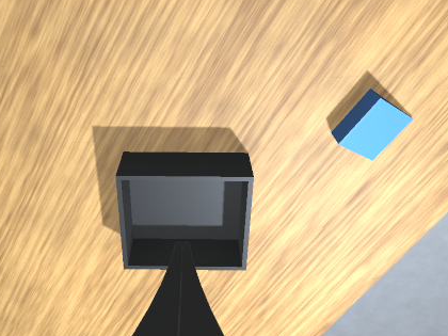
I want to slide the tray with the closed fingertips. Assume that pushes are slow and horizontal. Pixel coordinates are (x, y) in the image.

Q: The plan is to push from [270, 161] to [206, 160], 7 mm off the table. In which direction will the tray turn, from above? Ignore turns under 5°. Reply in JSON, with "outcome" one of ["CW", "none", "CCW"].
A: {"outcome": "CCW"}

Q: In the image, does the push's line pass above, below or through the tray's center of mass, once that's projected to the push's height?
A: Above it

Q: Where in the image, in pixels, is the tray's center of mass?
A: [185, 208]

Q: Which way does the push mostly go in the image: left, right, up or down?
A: left
